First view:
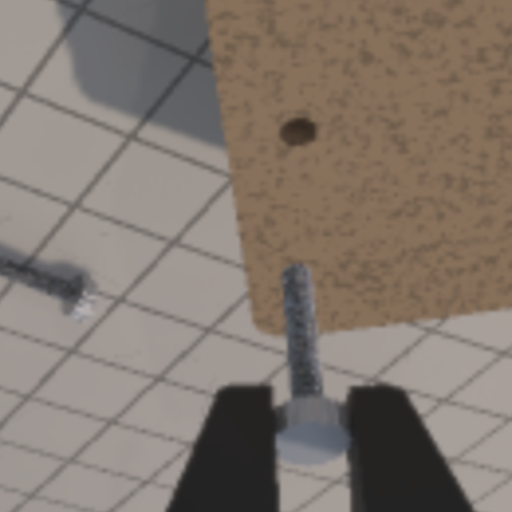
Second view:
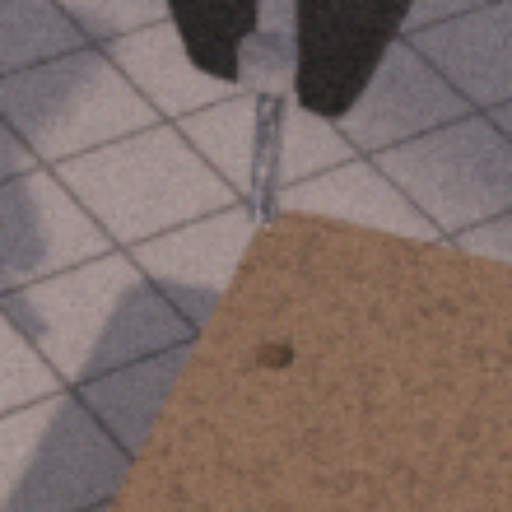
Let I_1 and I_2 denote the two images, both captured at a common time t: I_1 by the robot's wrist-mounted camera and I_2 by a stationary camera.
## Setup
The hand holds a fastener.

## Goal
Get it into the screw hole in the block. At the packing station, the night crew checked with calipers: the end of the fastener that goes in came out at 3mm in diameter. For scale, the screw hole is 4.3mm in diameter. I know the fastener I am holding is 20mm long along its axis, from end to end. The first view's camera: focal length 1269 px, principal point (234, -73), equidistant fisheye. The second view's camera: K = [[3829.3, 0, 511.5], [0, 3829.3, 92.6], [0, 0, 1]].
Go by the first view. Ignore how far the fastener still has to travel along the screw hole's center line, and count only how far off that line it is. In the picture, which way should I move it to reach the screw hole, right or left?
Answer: right
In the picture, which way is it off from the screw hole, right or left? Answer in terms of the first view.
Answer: left
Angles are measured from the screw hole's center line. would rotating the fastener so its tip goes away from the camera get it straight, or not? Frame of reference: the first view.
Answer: no
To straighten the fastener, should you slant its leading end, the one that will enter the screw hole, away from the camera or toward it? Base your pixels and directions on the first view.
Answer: toward
